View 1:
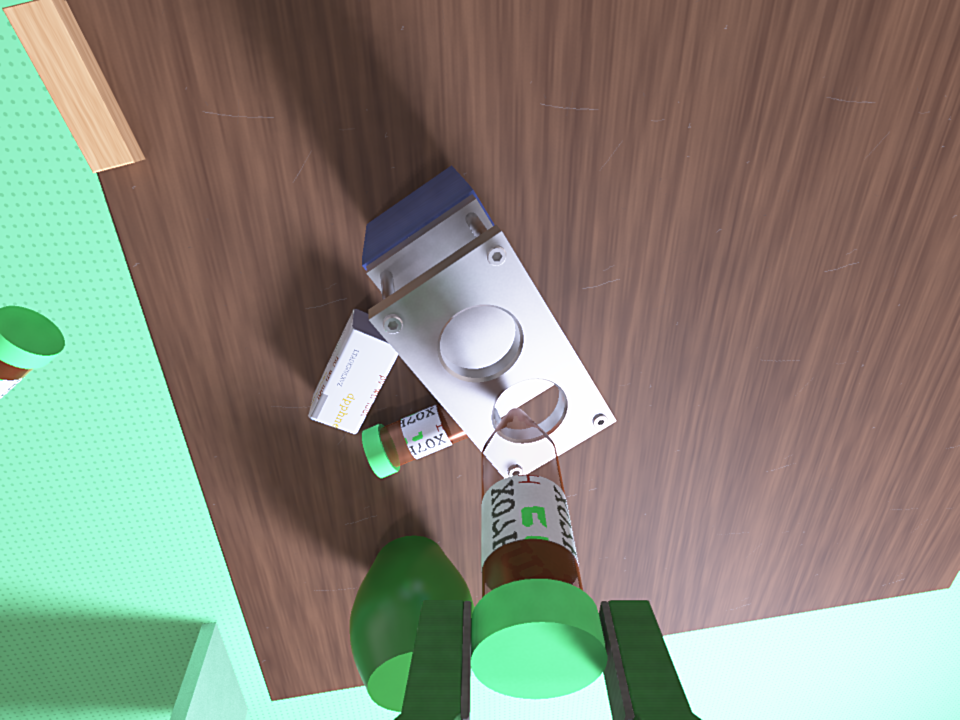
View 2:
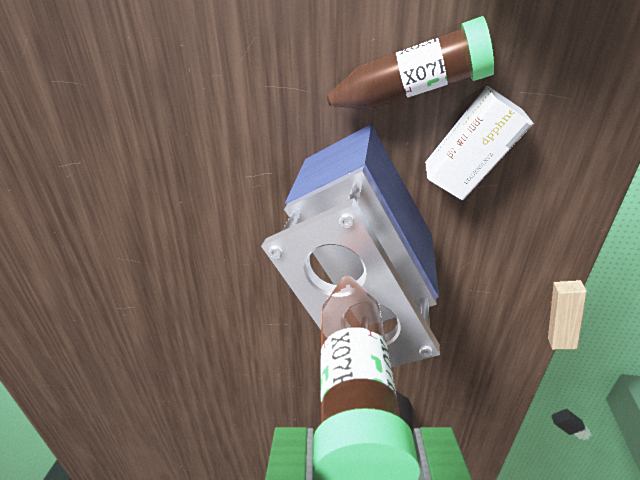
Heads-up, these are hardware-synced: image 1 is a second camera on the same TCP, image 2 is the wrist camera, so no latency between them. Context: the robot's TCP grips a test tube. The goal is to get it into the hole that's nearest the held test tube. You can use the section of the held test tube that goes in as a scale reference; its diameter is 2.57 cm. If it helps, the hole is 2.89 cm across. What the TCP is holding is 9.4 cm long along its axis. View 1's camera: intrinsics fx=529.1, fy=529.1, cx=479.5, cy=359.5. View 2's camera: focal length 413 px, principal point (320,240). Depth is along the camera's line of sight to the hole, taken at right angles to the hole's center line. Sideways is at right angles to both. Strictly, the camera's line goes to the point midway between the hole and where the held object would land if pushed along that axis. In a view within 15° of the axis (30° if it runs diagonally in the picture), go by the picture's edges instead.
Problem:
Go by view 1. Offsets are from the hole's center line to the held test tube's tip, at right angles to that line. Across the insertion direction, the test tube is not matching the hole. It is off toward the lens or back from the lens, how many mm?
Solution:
Toward the lens, 5.0 mm.
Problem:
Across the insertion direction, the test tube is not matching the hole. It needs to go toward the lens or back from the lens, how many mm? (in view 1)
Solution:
Back from the lens, 5.0 mm.
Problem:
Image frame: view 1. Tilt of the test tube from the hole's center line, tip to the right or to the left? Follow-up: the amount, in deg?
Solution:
right, 11 degrees
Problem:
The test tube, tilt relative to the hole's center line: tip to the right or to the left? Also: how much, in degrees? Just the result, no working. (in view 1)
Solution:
right, 11 degrees
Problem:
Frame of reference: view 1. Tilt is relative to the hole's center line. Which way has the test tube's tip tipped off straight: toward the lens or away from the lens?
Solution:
Away from the lens, by 4°.
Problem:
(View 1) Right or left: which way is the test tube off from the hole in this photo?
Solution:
It's off to the left.
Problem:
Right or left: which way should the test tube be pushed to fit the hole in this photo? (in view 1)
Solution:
It should be pushed to the right.
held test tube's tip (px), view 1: (515,414)
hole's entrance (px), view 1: (530,412)
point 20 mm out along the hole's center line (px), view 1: (545,444)
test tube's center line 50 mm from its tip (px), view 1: (524,515)
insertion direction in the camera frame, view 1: [-0.20, -0.50, 0.84]
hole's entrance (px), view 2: (334,271)
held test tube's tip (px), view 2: (347,281)
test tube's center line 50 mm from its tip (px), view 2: (355,359)
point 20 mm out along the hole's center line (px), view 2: (327,296)
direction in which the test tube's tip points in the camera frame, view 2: [0.00, -0.51, 0.86]
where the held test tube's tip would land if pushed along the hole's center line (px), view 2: (348,277)
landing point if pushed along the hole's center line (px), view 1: (512,409)
